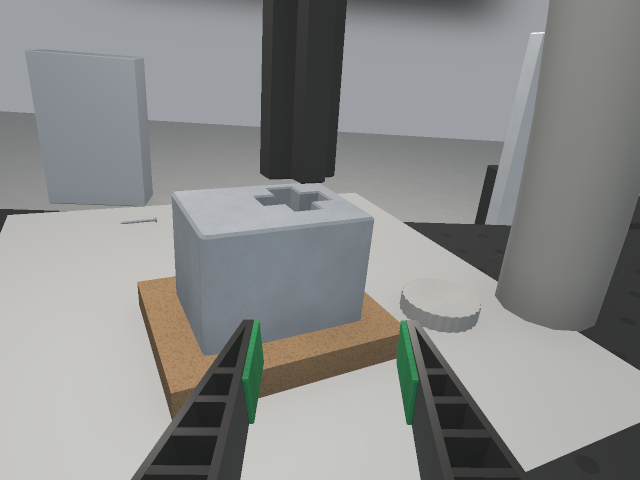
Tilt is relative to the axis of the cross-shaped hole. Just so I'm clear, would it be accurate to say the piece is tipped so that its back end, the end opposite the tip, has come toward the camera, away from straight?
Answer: No
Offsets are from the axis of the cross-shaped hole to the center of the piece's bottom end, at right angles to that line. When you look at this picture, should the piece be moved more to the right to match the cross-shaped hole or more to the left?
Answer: left
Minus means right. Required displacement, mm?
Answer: 1.6 mm
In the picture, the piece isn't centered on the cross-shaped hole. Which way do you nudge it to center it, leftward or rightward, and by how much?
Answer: Leftward, 1.6 mm
